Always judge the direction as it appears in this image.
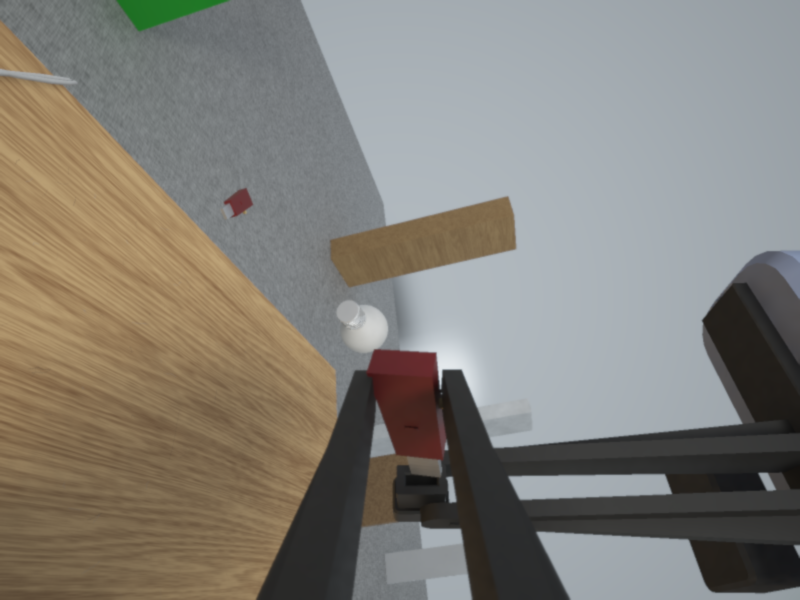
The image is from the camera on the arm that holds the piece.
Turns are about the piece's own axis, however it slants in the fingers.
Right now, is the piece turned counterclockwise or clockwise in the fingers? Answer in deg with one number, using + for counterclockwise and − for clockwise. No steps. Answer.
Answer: -12
